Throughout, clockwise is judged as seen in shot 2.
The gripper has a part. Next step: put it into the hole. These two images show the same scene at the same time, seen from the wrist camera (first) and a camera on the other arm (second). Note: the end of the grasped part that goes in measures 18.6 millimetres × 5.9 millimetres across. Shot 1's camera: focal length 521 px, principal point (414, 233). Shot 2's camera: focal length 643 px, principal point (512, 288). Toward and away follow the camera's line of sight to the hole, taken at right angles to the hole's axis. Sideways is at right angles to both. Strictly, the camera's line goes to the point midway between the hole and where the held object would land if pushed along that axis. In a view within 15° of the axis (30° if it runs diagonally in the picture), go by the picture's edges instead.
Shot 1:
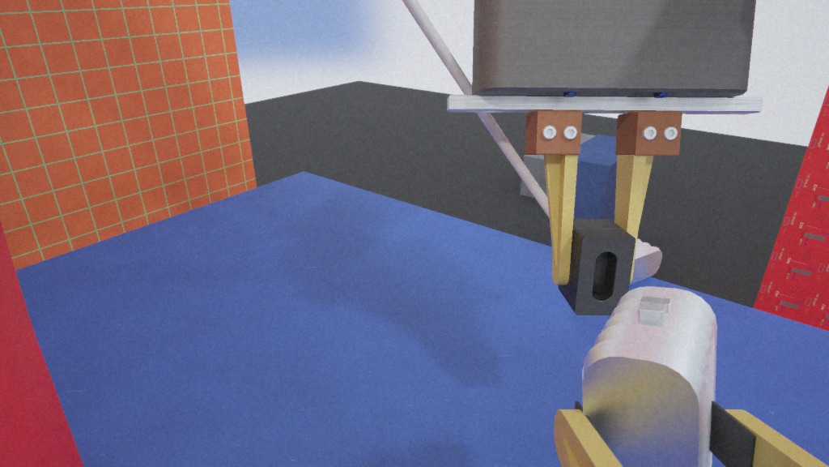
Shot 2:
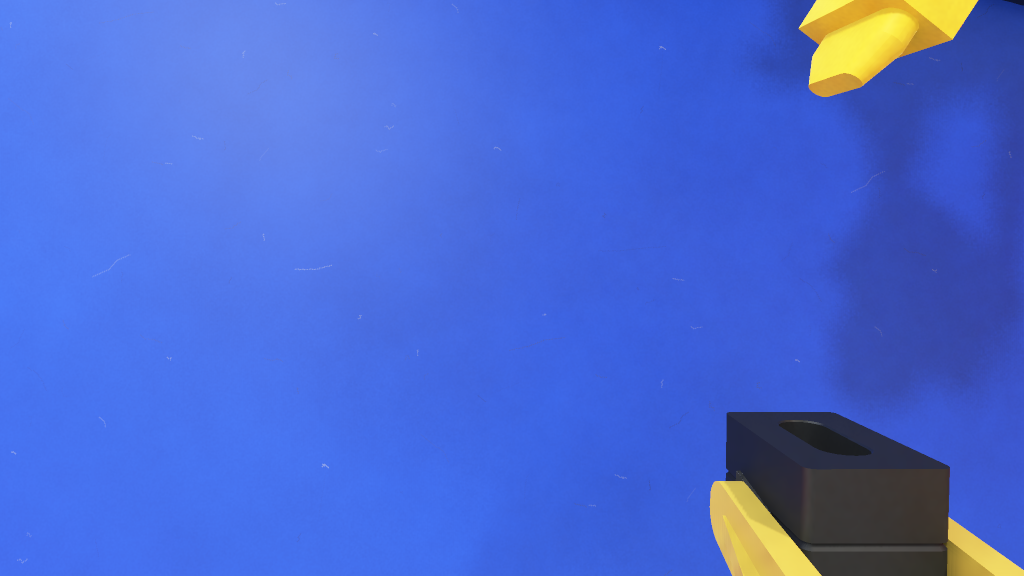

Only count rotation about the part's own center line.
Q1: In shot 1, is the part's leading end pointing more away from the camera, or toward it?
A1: away
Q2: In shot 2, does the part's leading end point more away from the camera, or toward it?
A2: toward
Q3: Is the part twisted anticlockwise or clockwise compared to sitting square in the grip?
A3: clockwise
